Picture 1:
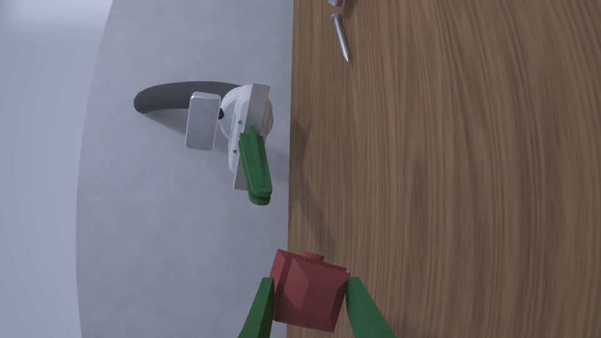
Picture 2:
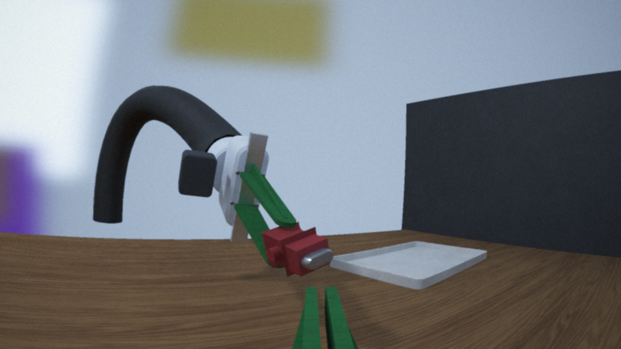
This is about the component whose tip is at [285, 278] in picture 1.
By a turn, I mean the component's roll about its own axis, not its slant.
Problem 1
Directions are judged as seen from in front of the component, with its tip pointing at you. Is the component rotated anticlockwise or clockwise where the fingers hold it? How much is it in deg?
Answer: 16.7° anticlockwise
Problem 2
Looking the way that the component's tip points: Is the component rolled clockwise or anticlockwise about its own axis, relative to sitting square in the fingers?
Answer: Clockwise
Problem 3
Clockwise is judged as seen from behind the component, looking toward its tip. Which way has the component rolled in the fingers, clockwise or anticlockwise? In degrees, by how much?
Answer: 16.7° clockwise
